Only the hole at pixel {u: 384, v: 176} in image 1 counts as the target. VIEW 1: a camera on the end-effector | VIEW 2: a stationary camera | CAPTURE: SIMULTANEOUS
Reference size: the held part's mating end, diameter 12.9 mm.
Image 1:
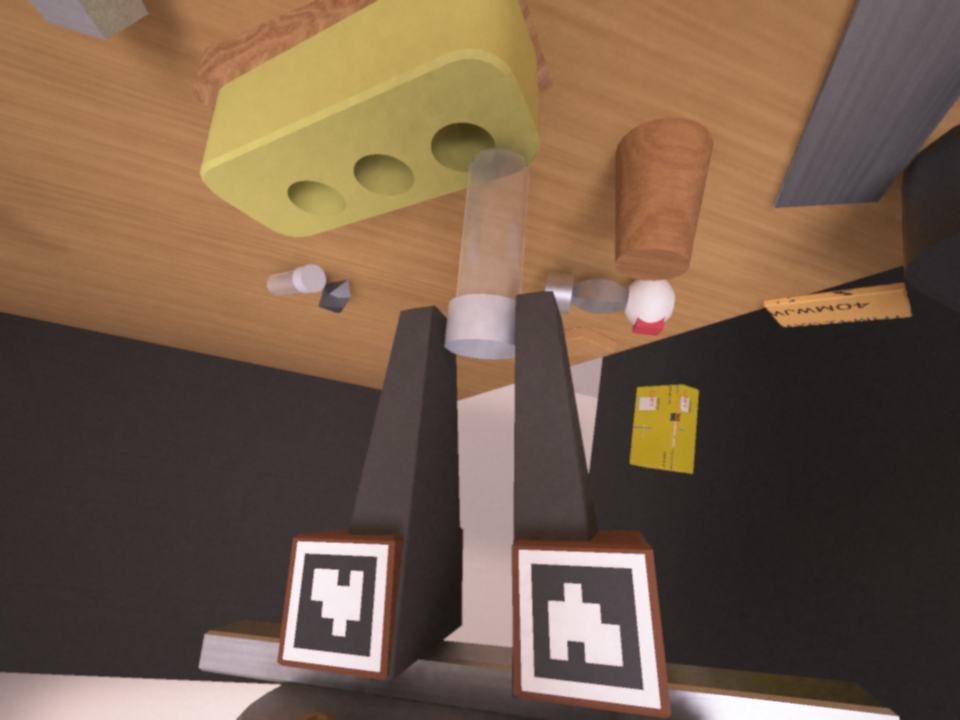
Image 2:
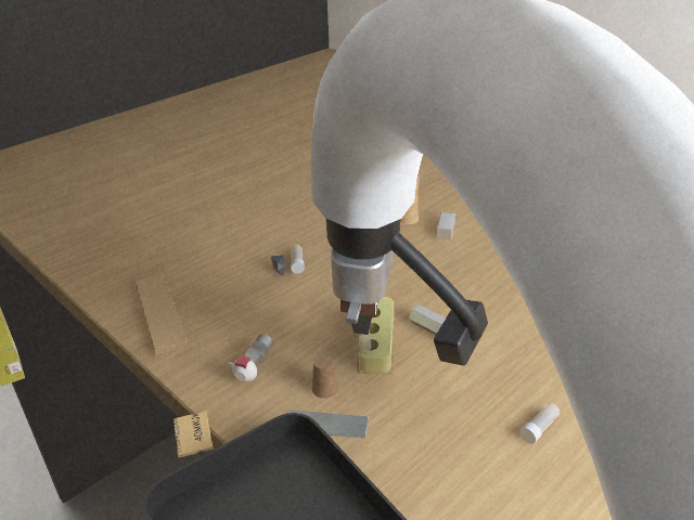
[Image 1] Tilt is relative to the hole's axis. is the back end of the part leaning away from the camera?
yes
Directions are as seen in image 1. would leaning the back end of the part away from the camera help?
no
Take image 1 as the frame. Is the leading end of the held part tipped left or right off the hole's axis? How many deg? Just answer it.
4.0 deg right
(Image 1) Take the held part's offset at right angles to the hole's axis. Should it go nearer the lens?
No
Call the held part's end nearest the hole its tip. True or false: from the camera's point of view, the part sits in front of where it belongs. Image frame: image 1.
True
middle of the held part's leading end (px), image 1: (499, 166)
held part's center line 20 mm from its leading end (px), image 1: (492, 251)
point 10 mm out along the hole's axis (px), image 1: (381, 214)
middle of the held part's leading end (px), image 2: (364, 348)
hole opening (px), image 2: (372, 328)
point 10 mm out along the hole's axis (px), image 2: (372, 321)
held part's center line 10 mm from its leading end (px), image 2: (363, 340)
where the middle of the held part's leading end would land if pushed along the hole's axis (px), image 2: (364, 349)
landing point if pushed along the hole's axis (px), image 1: (499, 161)
